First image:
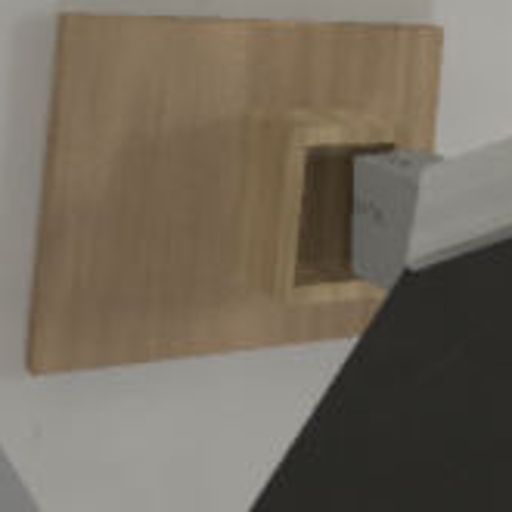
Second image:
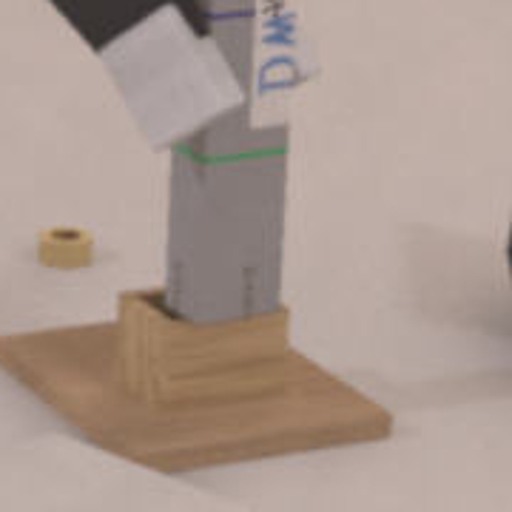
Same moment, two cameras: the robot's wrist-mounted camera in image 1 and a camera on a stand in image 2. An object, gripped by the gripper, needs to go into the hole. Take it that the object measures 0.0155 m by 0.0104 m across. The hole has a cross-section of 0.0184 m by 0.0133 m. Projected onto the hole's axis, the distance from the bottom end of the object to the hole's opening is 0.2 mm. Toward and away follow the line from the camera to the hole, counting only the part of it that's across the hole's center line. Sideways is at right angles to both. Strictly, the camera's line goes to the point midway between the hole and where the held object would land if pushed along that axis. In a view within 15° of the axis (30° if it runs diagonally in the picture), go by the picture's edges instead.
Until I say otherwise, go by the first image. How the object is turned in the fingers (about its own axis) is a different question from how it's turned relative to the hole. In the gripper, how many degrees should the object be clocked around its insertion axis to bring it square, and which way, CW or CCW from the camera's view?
27° CCW
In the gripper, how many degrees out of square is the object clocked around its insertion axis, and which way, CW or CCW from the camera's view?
27° CW
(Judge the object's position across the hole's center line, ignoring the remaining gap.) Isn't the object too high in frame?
Yes
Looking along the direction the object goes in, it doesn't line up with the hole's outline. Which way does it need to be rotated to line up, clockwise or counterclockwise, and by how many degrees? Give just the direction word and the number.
clockwise 5
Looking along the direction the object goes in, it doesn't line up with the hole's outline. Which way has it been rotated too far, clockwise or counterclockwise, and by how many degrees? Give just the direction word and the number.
counterclockwise 5
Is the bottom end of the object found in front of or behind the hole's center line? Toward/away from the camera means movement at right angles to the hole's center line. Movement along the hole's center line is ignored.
Behind
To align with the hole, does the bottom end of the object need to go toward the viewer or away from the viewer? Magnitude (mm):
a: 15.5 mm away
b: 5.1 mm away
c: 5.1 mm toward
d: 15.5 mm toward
c
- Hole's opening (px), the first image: (345, 213)
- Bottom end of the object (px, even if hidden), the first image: (384, 208)
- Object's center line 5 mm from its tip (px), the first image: (402, 216)
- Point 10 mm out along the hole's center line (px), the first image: (381, 230)
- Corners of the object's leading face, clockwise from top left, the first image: (356, 161), (414, 154), (412, 254), (354, 264)
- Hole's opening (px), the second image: (203, 301)
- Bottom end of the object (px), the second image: (221, 311)
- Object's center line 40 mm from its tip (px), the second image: (233, 72)
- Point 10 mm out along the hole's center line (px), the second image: (206, 243)
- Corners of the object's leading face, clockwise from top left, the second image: (171, 309), (243, 297), (272, 313), (199, 326)
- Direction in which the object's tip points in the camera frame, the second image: [-0.05, 0.96, 0.29]
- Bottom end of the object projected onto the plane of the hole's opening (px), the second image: (221, 312)
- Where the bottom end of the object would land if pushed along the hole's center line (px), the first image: (384, 208)
